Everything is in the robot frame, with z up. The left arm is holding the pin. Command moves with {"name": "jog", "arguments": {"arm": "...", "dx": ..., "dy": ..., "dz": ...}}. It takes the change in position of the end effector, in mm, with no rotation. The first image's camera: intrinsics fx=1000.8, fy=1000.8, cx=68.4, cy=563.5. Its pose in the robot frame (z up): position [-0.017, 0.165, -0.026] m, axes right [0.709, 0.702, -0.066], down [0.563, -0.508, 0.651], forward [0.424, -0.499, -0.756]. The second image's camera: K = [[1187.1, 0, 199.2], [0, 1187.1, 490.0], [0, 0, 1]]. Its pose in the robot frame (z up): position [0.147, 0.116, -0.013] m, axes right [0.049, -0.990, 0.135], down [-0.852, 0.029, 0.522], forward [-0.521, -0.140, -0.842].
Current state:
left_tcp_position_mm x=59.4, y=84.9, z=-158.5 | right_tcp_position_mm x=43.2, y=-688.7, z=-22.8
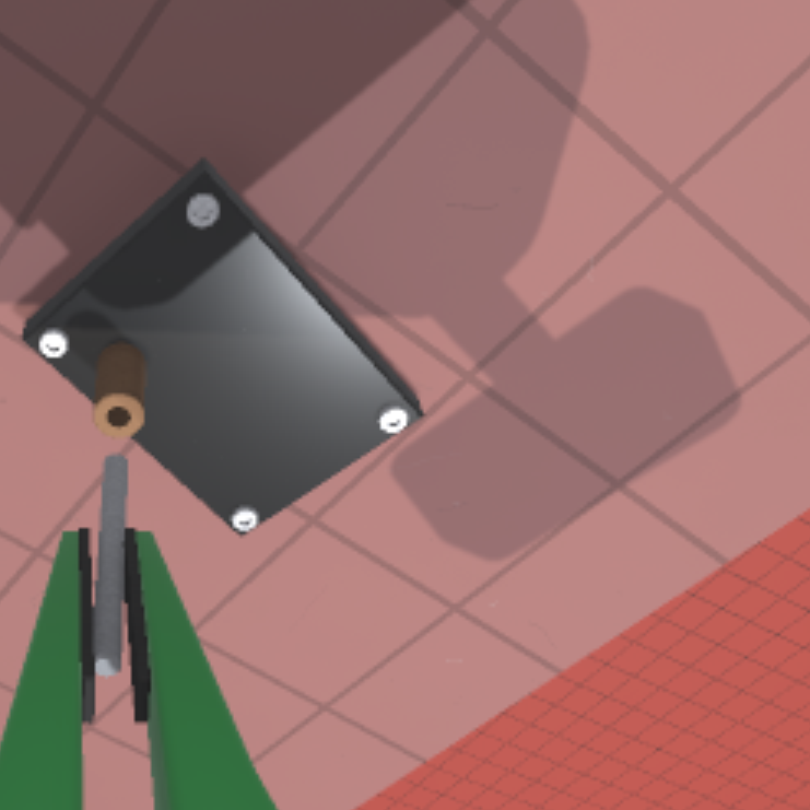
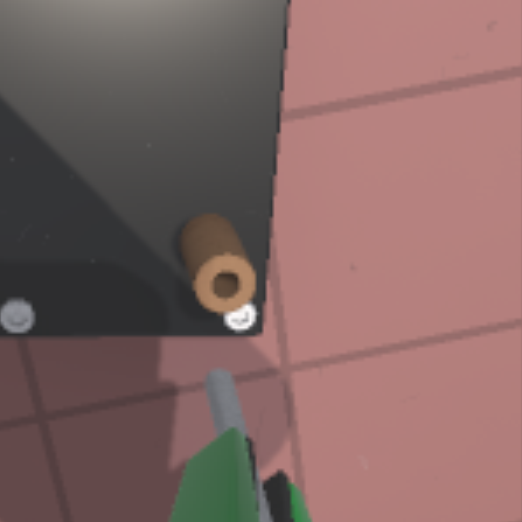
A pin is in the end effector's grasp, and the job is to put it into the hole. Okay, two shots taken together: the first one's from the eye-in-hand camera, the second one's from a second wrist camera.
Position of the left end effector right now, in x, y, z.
x=59.4, y=84.9, z=-158.5

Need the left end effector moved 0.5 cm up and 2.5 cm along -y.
{"name": "jog", "arguments": {"arm": "left", "dx": 0.0, "dy": -25.0, "dz": 5.0}}

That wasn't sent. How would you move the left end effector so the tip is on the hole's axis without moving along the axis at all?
{"name": "jog", "arguments": {"arm": "left", "dx": 5.3, "dy": -5.4, "dz": 0.0}}
